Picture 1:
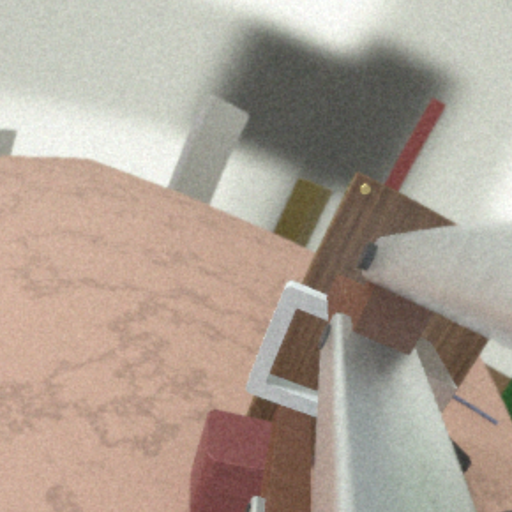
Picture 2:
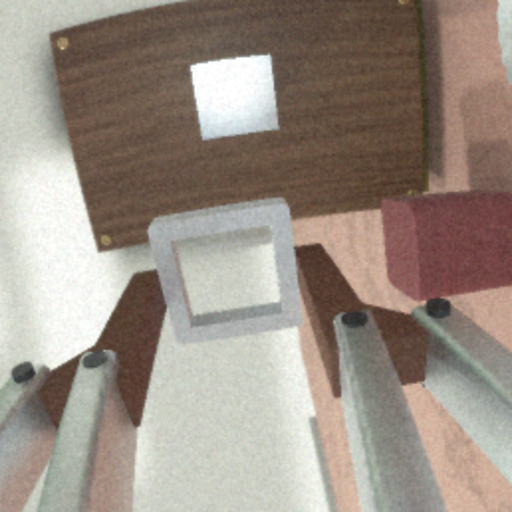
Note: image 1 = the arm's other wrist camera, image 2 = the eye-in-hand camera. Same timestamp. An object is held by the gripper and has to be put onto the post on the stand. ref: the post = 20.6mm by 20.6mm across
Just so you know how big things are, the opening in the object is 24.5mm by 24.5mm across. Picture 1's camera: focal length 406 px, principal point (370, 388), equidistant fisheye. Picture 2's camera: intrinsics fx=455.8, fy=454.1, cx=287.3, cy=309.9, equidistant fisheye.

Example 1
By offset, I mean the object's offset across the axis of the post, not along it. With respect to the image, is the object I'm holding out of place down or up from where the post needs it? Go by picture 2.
down

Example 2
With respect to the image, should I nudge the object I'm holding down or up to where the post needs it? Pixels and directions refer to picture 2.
up

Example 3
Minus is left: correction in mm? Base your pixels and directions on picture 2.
4 mm

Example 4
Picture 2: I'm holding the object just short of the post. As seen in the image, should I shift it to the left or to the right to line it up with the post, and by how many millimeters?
To the right, 4 mm
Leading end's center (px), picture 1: (320, 353)
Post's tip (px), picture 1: (420, 401)
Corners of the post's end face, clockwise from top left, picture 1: (409, 367), (457, 388), (429, 431), (382, 413)
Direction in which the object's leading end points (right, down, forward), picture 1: [-0.12, -0.48, 0.87]
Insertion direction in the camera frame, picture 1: [-0.09, -0.48, 0.87]
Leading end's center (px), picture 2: (228, 268)
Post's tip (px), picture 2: (235, 96)
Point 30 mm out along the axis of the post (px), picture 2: (239, 103)
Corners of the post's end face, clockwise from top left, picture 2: (191, 65), (270, 54), (278, 128), (202, 139)
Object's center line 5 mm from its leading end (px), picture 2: (228, 275)
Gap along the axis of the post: 14 mm
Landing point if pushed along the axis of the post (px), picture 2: (227, 248)
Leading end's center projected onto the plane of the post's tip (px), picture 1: (321, 335)
